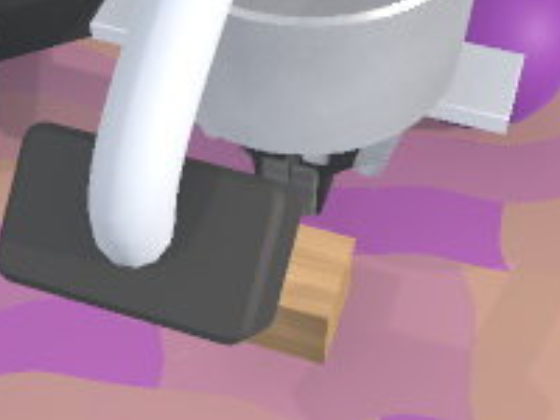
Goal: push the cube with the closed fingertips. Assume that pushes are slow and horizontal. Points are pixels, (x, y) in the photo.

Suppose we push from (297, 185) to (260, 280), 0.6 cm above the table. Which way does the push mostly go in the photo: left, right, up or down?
down

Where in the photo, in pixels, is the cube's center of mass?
(293, 290)

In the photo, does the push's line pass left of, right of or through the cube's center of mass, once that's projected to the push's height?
Left of it

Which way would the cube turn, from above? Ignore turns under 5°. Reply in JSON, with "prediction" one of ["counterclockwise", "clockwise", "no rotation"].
{"prediction": "counterclockwise"}
